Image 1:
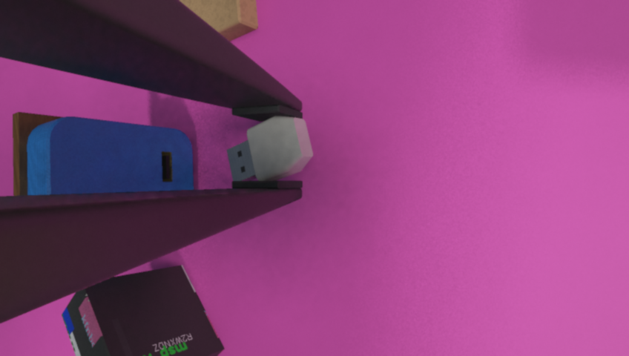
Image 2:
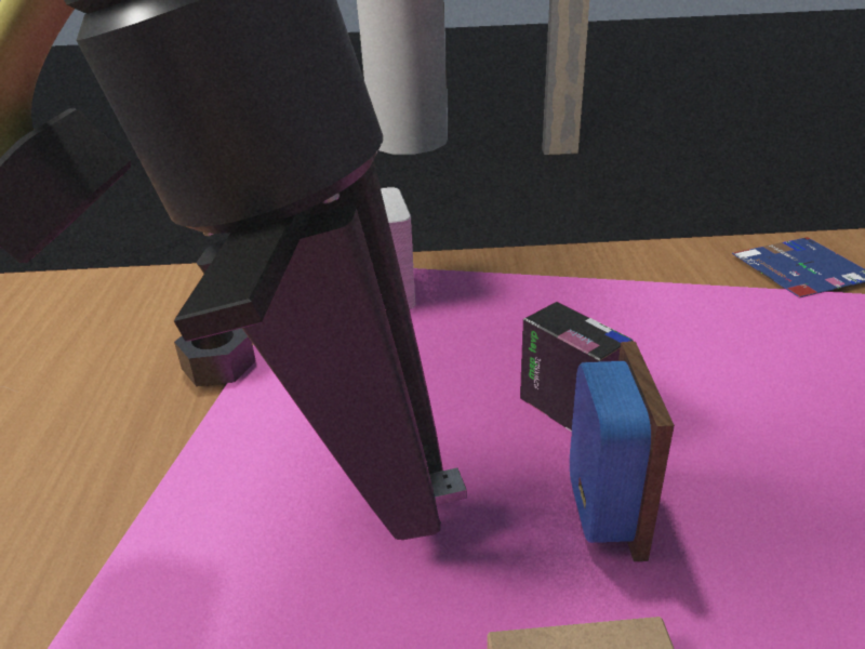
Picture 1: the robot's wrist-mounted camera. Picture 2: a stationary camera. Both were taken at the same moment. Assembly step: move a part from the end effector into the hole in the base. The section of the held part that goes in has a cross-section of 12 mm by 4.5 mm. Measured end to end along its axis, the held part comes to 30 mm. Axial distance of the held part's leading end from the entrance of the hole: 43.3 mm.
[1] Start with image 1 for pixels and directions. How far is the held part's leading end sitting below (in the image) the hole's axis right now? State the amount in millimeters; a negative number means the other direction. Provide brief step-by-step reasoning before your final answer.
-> Leading end at [234, 166], hole at [167, 166]
Gap along the axis ≈ 43.3 mm
Pushed straight in, it lands at [158, 176]
Its miss has a component of 8.2 px down in the image
Scale that way ≈ 2.51 px/mm
Offset = 8.2 / 2.51 = 3.3 mm
Answer: 3.3
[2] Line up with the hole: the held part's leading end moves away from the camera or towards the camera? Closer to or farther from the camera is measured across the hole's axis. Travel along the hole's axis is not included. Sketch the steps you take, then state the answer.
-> Image 1: leading end at [234, 166], hole at [167, 166]
Image 2: leading end at [462, 482], hole at [582, 492]
Let g be the gap along the axis, d the offset away from image 1's camera, and s the offset downward in image 1
s ≈ 3.3 mm
In image 1 it looks 21.3 mm out along the axis: 0.58 g + 0.82 d - 0.01 s = 21.3
In image 2 it looks 42.5 mm out along the axis: 0.98 g + 0.12 d + 0.15 s = 42.5
Solving: g = 43.4 mm, d = -4.7 mm
Answer: Away
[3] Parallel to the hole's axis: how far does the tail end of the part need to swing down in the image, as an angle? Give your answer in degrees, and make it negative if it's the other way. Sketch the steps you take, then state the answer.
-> Leading end at [234, 166]
30 mm back along its center line: [302, 137]
If it were straight, that would be at [304, 158]
The difference has a component of 21.1 px up in the image
At about 3.35 px/mm, that's 21.1 / 3.35 = 6.3 mm
Its tail end leans asin(6.3 / 30) = 12° that way, so its leading end points down in the image
Answer: 12
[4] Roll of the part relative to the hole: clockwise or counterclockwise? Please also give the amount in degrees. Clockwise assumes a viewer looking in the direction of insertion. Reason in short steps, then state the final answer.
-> Across its leading end, its midline runs from [230, 150] to [237, 184]
Matched to the hole, that would run from [231, 150] to [237, 184]
So it's rolled about 1° counterclockwise
Answer: 1° counterclockwise
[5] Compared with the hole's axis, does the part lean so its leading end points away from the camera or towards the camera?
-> Towards
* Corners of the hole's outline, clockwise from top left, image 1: [161, 151], [171, 151], [172, 182], [162, 181]
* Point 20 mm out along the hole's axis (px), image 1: [198, 162]
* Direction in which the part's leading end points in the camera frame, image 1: [-0.79, 0.28, 0.55]
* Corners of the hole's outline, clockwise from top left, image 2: [579, 475], [586, 500], [585, 510], [578, 485]
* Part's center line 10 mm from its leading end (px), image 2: [436, 488]
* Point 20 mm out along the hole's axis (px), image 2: [527, 495]
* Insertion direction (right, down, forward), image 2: [1.00, -0.04, 0.00]
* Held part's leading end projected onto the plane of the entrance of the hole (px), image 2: [581, 477]
